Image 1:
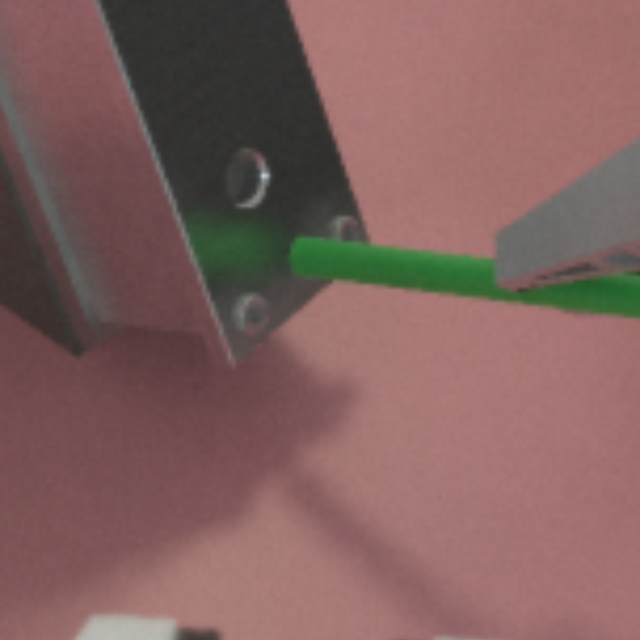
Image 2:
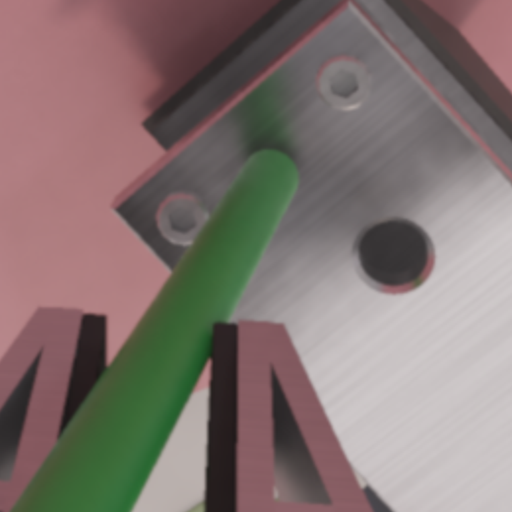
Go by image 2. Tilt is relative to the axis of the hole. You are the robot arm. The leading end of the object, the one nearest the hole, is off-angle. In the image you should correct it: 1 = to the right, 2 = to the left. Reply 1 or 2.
2

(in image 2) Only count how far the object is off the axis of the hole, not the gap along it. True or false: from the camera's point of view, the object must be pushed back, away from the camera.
True

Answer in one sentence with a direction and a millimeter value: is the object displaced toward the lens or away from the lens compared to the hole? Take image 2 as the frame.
It is displaced 8.2 mm toward the lens.

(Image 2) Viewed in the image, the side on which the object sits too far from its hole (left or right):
Left

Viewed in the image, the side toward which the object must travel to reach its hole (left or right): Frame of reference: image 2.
Right

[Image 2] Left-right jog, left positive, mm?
-12.1 mm
